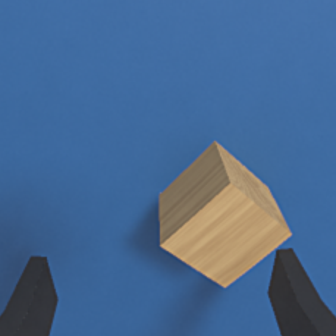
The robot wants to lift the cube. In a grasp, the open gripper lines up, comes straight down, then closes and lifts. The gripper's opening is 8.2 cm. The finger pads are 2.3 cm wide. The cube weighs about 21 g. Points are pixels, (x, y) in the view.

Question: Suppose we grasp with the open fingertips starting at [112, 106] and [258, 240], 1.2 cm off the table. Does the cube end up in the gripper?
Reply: Yes
